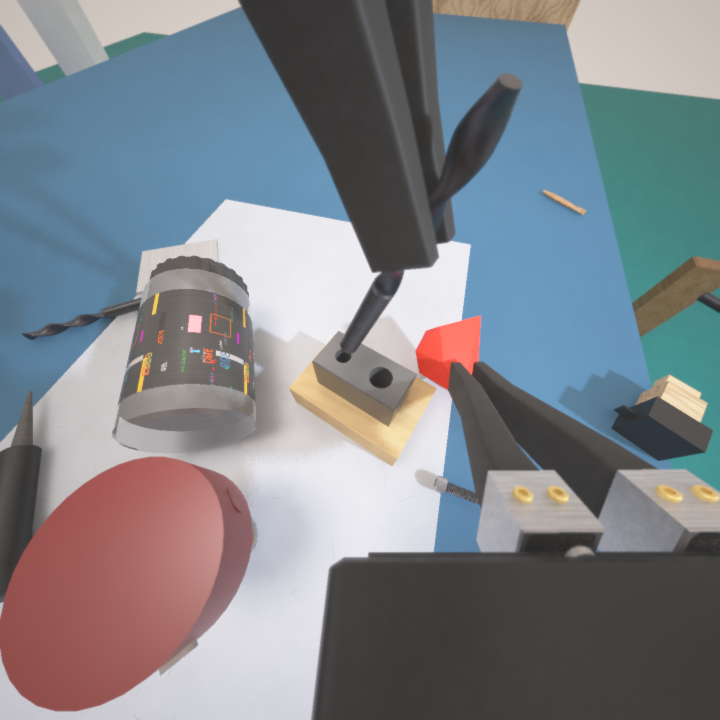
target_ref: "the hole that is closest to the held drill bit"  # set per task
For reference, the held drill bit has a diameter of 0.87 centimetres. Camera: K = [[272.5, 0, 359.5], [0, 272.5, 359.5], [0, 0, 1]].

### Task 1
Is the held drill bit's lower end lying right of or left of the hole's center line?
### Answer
right
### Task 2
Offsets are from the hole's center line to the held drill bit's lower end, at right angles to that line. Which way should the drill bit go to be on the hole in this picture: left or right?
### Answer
left
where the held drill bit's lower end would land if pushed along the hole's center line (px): (349, 365)
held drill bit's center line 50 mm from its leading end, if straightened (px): (344, 259)
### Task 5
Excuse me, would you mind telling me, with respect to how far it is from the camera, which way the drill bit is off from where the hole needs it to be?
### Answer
Too near the camera
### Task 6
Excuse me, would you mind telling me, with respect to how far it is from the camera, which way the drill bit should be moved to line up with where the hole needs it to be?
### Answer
Farther from the camera
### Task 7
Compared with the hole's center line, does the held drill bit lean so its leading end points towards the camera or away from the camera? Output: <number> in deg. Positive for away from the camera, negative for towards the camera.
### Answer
+6.2
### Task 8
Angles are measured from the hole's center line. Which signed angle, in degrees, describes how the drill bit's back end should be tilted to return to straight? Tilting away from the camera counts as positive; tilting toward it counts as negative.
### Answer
+6.2°
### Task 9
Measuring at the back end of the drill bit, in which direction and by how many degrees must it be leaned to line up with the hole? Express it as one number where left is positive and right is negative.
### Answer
+17.1°
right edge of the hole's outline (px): (351, 355)
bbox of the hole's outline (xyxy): [335, 348, 351, 363]
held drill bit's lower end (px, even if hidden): (348, 346)
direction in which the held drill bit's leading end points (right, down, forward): [-0.31, 0.40, 0.86]
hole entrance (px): (343, 355)
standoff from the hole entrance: 19.4 mm
